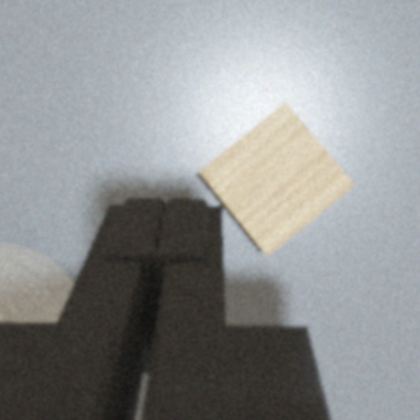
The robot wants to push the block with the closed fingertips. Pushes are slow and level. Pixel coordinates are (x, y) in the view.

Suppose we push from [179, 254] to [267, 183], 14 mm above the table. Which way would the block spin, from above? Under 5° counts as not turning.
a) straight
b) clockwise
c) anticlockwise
a
